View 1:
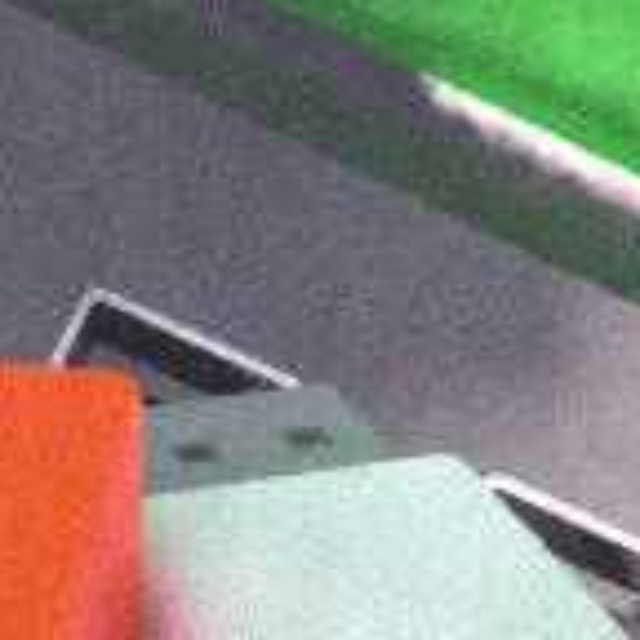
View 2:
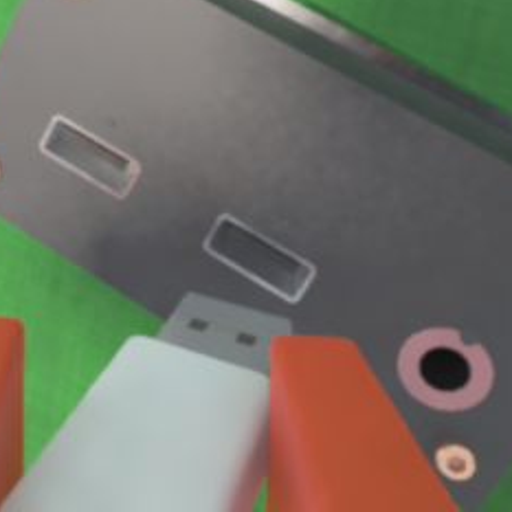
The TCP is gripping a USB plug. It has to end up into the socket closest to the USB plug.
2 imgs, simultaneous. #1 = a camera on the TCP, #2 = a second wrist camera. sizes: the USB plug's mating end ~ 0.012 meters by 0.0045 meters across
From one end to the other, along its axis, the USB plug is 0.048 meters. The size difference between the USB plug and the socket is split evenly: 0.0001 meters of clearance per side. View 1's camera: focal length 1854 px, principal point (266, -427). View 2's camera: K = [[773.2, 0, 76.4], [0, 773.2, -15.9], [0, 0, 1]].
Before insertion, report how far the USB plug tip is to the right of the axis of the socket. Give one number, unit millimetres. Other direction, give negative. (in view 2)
-1.4
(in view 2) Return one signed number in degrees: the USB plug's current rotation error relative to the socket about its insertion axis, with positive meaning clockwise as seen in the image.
-26.3
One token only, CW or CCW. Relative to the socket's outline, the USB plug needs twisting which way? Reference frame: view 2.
CW
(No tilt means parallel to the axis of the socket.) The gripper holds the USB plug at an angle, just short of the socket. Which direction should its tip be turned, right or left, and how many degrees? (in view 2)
Left, 12.8 degrees
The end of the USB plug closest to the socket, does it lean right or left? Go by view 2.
It leans right.
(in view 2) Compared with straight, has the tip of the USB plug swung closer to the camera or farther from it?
closer
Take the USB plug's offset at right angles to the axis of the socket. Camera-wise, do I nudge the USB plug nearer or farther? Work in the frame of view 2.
nearer
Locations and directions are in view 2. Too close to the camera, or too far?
Too far.
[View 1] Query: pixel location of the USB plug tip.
(217, 442)
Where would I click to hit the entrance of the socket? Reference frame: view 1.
(175, 382)
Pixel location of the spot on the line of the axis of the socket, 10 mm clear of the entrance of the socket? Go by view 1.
(182, 477)
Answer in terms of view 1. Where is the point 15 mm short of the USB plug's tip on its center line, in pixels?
(320, 597)
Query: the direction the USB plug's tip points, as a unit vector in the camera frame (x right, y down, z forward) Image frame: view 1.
[-0.31, 0.02, 0.95]
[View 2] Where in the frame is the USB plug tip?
(238, 322)
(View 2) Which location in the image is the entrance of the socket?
(258, 257)
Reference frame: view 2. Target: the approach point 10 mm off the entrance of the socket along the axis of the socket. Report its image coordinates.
(254, 297)
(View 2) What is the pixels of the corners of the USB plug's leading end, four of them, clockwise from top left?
(188, 290), (292, 319), (290, 356), (187, 325)
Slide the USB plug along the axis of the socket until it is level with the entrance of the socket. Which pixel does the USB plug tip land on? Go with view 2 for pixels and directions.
(244, 274)
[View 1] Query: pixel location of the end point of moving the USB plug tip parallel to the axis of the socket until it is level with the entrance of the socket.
(206, 337)
